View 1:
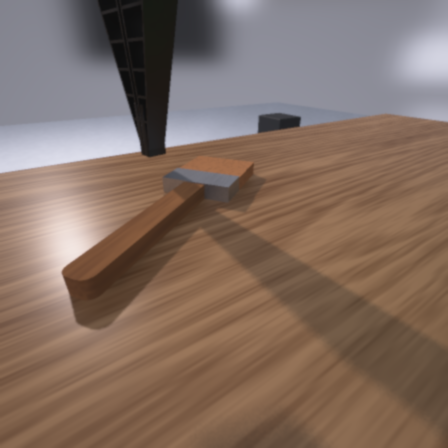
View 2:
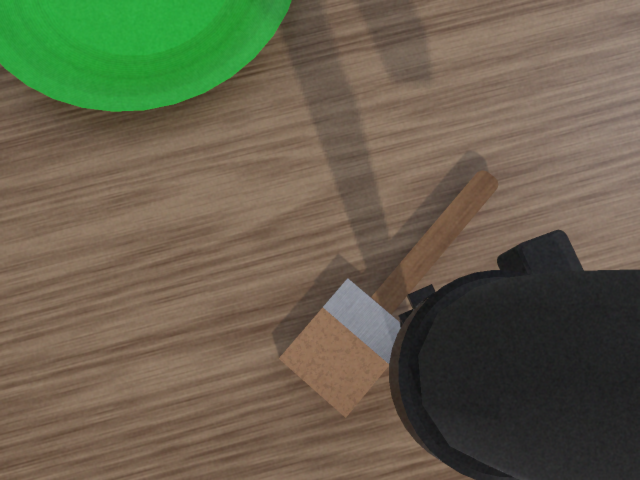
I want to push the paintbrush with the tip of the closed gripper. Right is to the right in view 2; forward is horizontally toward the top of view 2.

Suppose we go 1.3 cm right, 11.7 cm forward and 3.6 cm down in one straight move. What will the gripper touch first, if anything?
The paintbrush
